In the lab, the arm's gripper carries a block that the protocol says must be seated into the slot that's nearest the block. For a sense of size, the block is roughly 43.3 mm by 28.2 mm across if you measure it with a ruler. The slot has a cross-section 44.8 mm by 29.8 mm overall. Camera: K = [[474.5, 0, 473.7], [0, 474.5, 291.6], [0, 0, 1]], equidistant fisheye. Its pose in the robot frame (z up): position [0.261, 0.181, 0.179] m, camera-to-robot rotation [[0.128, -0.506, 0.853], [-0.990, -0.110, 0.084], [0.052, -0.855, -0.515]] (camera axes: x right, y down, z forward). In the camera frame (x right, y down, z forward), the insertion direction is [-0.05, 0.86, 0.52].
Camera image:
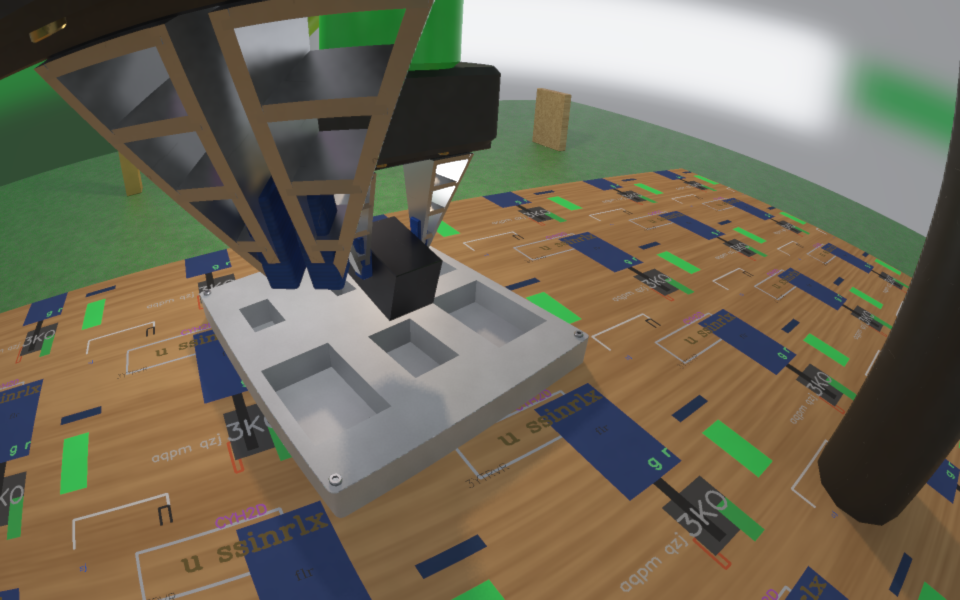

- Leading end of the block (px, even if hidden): (388, 287)
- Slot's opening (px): (412, 345)
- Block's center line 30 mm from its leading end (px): (395, 243)
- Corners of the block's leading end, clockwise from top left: (347, 272), (388, 259), (432, 303), (389, 321)
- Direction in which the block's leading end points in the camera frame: [-0.22, 0.74, 0.64]
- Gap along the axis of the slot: 28 mm
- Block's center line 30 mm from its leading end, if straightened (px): (386, 237)
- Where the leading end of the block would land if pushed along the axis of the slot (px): (391, 329)

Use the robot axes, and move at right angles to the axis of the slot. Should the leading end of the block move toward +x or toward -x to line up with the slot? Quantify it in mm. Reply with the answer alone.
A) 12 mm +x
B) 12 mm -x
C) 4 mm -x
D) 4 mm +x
B

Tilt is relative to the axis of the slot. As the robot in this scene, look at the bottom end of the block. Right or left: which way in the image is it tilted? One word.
left

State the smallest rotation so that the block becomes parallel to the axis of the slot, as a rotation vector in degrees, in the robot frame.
[-11, 8, 0]

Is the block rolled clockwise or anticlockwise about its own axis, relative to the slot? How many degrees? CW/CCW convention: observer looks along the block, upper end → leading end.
0°

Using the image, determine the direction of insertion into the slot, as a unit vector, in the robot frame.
[0.00, 0.00, -1.00]

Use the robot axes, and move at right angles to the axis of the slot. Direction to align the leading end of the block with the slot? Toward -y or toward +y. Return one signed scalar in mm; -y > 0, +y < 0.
16

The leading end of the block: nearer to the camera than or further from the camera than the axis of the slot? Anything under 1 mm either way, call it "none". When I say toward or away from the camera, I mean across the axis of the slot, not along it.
Further

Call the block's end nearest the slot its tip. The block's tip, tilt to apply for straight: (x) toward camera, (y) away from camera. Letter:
x

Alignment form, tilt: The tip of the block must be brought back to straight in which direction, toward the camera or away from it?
The tip must be brought back 11° toward the camera.
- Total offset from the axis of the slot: 20 mm
